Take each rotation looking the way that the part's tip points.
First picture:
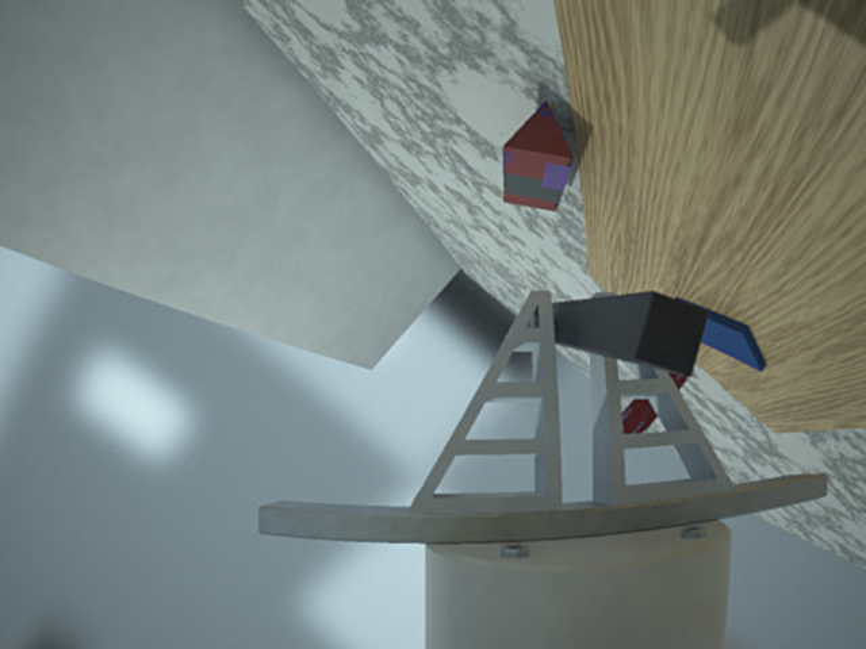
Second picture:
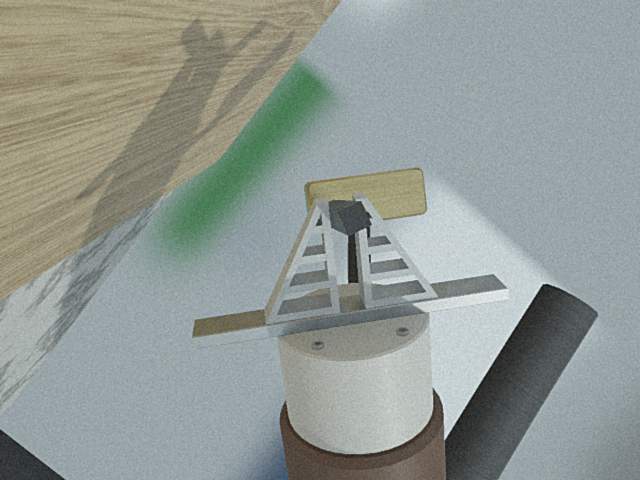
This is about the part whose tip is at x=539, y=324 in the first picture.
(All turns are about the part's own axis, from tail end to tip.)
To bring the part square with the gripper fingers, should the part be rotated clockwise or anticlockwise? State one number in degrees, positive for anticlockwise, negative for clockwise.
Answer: 17
